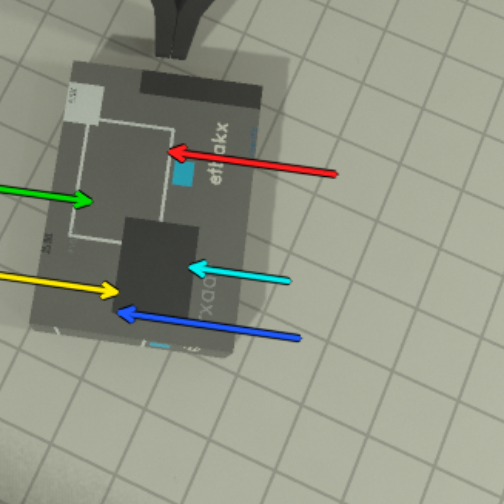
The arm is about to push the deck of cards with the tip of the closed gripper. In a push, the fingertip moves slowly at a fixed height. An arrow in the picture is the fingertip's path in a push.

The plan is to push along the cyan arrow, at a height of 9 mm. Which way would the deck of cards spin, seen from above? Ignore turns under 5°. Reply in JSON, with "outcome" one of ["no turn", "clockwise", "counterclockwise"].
{"outcome": "clockwise"}
